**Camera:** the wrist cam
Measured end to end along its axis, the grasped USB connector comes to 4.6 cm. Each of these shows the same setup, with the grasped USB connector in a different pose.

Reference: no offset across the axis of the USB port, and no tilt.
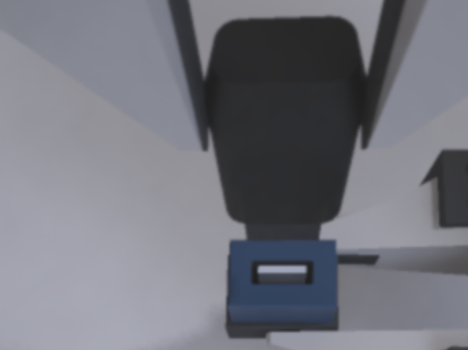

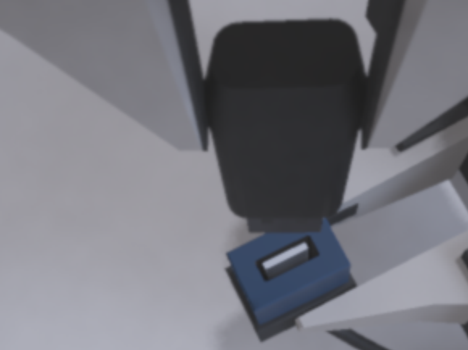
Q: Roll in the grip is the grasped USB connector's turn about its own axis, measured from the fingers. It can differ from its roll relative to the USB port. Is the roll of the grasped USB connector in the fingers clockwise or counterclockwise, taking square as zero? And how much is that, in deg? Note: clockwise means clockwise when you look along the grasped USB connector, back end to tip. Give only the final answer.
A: 0°
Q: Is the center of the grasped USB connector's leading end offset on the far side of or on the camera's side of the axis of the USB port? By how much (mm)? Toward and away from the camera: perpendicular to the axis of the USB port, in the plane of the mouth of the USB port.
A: Camera's side, 1.6 mm
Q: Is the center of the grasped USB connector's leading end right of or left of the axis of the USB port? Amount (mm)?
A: Right, 0.5 mm
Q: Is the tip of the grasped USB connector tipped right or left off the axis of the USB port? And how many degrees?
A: Left, 3°
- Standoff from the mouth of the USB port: 25.3 mm

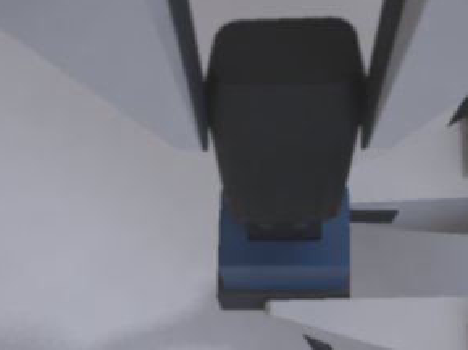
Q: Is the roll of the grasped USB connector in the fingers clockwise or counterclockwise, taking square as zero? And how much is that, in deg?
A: 0°
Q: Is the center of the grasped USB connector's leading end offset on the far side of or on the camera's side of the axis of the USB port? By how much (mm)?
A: Camera's side, 0.3 mm
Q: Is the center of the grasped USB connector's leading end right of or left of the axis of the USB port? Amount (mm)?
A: 0.0 mm
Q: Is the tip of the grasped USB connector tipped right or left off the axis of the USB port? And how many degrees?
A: 0°
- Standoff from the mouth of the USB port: 1.1 mm
